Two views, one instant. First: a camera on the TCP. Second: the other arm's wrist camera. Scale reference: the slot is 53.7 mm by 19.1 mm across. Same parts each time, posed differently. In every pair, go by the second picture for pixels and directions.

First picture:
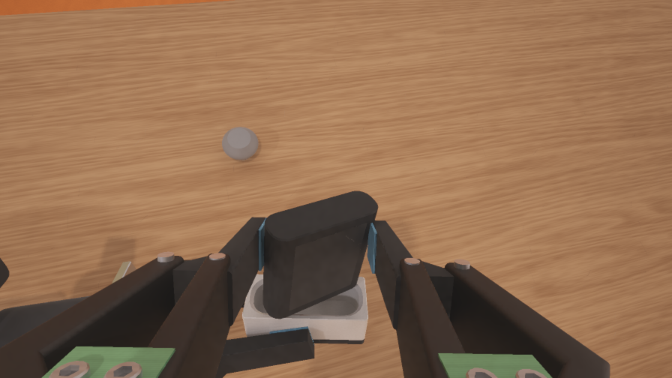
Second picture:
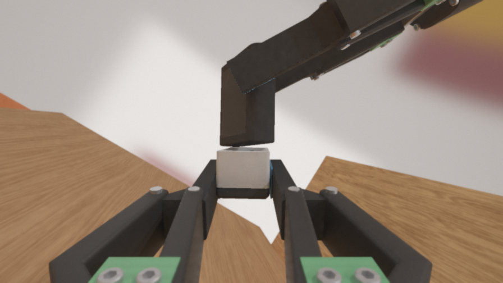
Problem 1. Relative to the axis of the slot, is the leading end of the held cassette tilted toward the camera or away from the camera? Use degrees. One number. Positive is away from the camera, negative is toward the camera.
-6

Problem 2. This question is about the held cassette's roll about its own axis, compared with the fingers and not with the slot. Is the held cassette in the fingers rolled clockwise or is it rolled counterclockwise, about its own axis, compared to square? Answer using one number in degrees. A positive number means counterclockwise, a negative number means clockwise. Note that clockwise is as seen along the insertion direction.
31

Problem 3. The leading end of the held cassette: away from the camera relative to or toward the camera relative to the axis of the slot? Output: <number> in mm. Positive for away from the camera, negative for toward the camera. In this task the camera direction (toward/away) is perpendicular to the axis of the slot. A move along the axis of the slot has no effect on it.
2.8

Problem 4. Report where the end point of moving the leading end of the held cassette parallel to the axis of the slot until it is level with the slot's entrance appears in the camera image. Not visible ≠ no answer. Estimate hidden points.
(244, 148)

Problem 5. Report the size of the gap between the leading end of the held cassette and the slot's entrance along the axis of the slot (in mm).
2.4

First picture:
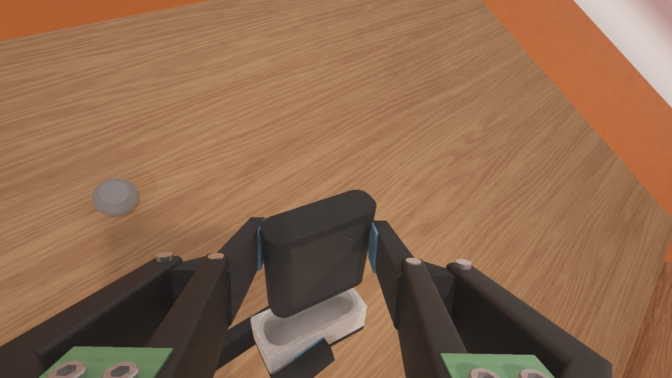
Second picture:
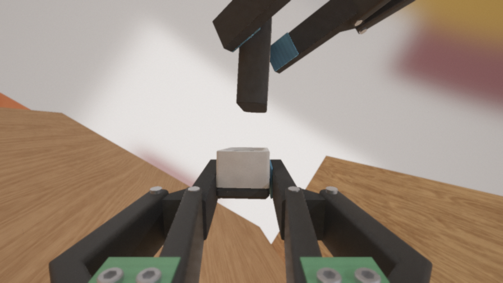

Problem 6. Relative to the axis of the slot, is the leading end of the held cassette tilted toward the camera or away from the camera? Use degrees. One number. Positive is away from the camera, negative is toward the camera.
0

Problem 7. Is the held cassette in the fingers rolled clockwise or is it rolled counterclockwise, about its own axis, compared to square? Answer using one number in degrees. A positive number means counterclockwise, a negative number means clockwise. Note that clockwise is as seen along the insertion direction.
29

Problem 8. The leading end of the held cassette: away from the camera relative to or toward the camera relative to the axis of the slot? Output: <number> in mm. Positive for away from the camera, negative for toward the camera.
2.1

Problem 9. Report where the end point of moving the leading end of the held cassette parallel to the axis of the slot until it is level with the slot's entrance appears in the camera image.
(252, 148)

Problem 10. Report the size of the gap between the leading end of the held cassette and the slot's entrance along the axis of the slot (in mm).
24.2

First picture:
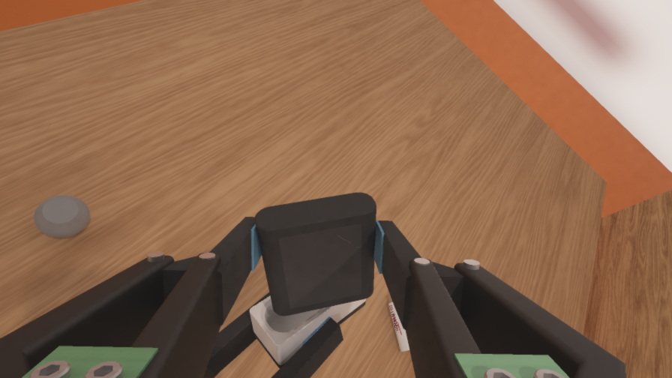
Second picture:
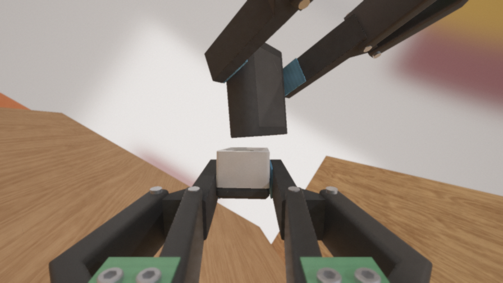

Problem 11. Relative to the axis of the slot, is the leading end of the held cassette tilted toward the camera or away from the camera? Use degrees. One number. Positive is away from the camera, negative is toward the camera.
0

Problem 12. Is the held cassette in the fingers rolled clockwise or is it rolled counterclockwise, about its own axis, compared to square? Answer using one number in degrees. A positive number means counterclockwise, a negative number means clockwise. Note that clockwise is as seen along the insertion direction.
13

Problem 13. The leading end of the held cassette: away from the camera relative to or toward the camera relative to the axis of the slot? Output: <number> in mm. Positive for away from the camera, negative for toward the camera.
0.2

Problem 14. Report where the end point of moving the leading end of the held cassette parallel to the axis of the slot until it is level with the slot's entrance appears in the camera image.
(261, 148)

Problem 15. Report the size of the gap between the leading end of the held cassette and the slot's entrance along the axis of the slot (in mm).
7.7

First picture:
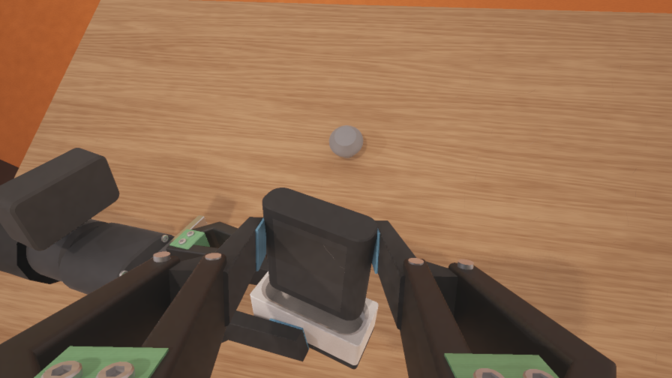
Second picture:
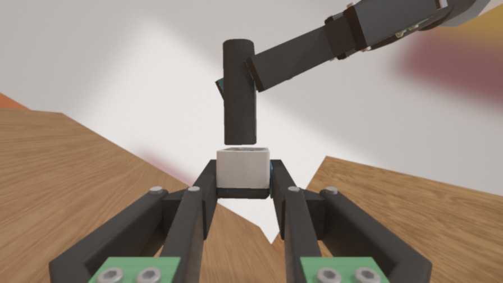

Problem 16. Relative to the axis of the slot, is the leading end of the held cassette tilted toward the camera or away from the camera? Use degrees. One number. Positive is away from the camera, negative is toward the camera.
0

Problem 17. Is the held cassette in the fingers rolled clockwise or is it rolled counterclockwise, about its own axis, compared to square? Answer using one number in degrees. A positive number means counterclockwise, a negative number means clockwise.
-26

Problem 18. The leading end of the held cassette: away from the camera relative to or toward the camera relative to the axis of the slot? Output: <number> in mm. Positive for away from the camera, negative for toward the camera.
-0.2

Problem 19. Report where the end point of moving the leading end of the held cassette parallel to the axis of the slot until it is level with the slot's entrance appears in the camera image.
(242, 148)

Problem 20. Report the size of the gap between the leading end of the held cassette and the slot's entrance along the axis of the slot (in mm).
2.6
